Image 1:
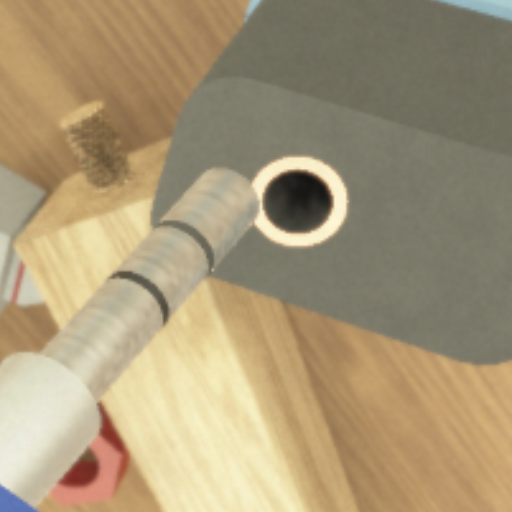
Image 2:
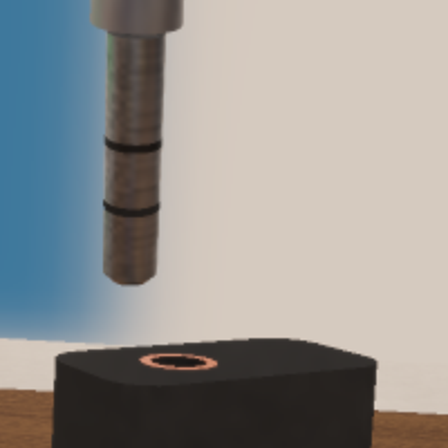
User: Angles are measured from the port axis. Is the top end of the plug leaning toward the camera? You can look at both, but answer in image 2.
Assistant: Yes

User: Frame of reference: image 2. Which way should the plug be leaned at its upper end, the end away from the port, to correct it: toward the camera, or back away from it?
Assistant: Back away from it

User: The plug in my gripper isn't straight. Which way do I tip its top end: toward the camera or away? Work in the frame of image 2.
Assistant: Away from the camera.

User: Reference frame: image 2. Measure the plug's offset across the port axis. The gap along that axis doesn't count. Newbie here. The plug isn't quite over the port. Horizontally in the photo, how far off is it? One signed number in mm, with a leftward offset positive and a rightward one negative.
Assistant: +6.2 mm

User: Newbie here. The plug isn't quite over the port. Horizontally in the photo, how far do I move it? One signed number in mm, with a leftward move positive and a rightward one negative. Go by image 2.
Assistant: -6.2 mm

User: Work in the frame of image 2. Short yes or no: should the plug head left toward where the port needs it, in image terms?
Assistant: No
